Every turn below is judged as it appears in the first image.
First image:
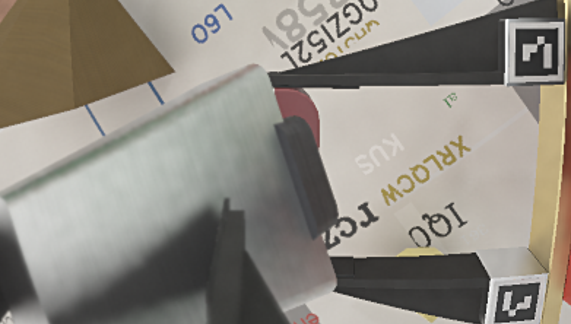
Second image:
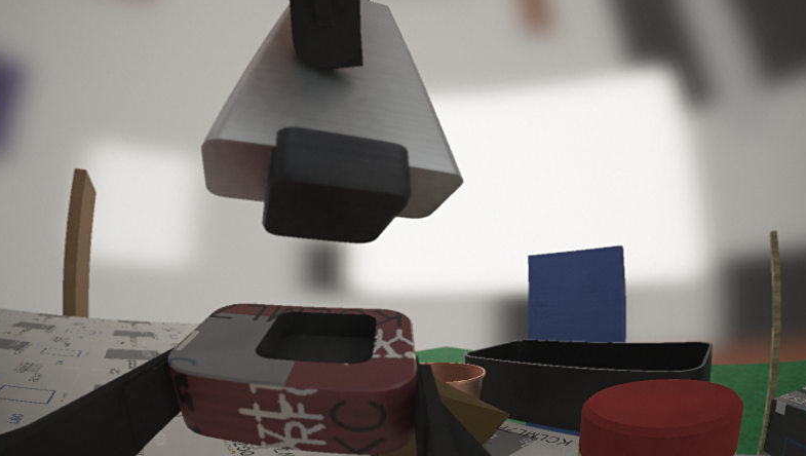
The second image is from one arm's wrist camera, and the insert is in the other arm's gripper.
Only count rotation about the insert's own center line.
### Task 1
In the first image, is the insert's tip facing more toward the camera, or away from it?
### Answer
away

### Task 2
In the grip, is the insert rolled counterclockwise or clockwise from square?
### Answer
counterclockwise
